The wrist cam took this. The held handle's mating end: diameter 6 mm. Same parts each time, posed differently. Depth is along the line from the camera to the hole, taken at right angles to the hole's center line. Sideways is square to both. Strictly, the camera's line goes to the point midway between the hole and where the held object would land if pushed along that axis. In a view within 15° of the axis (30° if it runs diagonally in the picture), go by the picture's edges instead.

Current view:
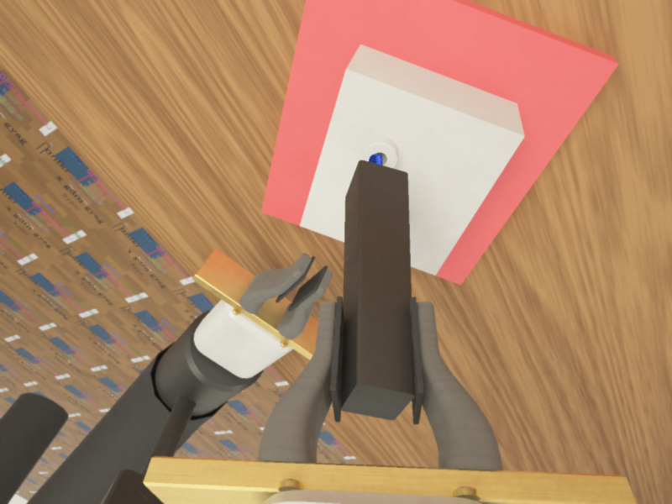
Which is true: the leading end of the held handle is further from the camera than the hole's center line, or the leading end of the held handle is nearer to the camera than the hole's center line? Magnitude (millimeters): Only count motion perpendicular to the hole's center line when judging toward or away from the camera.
nearer, 2.3 mm

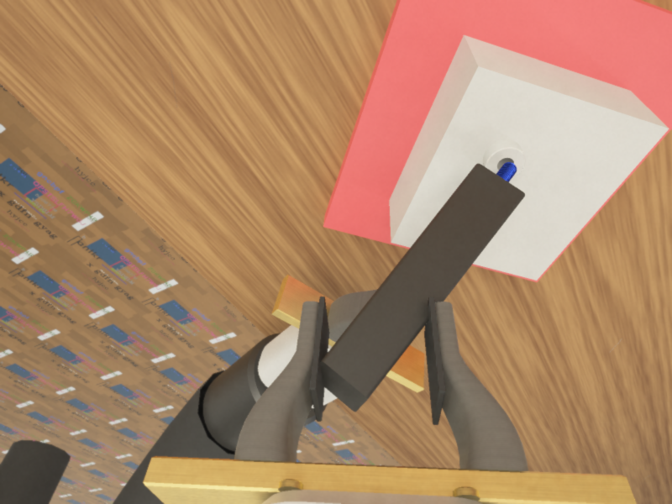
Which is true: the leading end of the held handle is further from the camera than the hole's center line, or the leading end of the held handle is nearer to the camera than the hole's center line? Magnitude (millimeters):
further, 1.0 mm

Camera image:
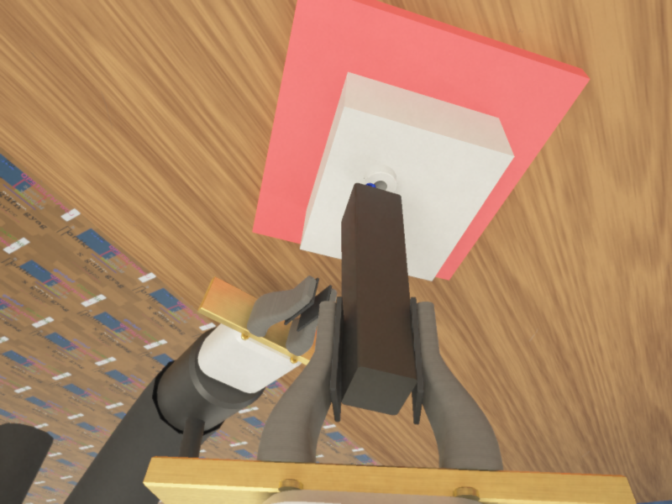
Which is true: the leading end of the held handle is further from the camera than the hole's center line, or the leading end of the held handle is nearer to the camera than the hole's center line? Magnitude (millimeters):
nearer, 1.9 mm

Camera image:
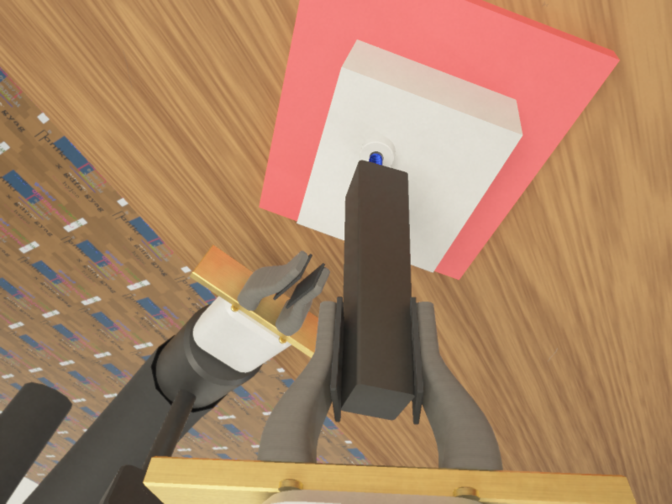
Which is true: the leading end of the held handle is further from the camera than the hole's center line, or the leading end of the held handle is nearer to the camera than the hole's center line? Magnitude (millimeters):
nearer, 1.4 mm

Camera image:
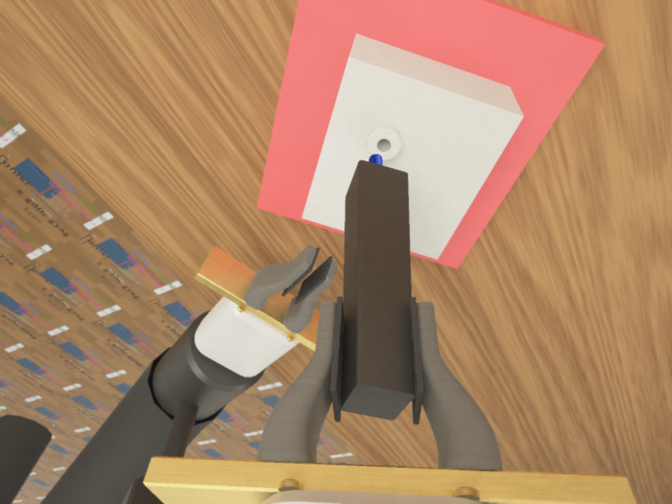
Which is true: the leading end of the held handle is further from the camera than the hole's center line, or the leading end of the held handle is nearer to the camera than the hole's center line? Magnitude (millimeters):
further, 0.8 mm

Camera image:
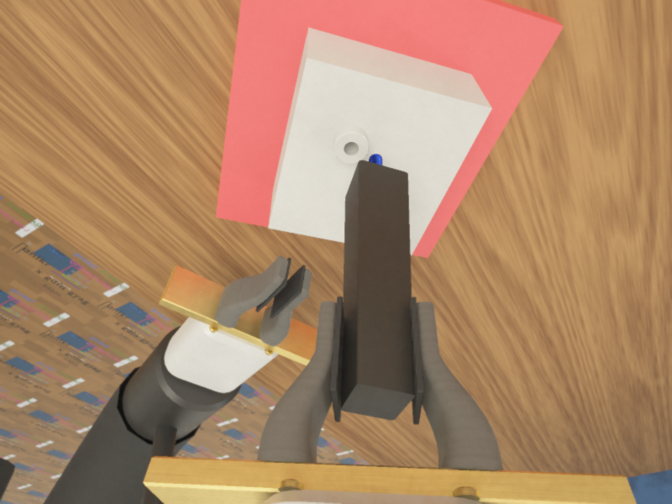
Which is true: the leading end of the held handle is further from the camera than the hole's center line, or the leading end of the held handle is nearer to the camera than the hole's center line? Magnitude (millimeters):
further, 6.6 mm

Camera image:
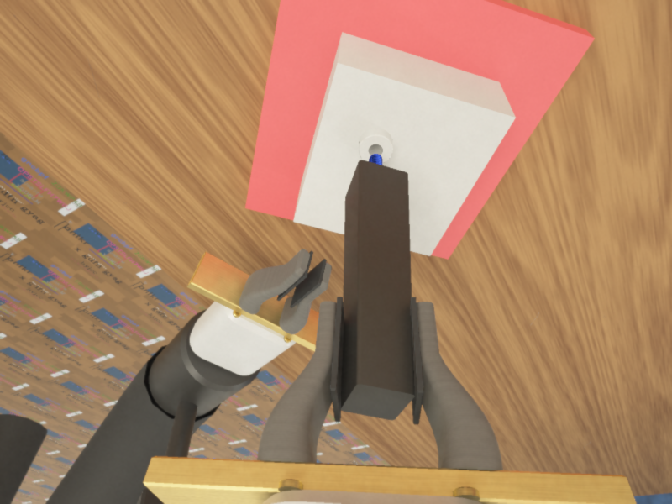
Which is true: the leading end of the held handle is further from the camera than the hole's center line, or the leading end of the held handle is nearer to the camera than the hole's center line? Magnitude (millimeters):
0.0 mm

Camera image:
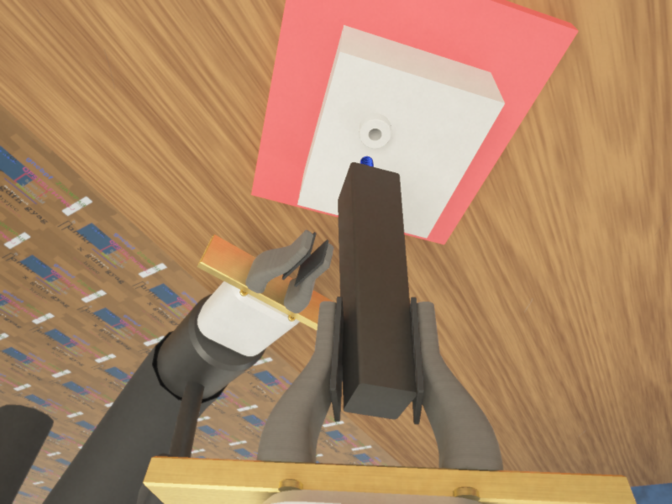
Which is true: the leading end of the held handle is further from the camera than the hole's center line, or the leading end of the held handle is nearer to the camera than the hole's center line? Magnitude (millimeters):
nearer, 1.1 mm
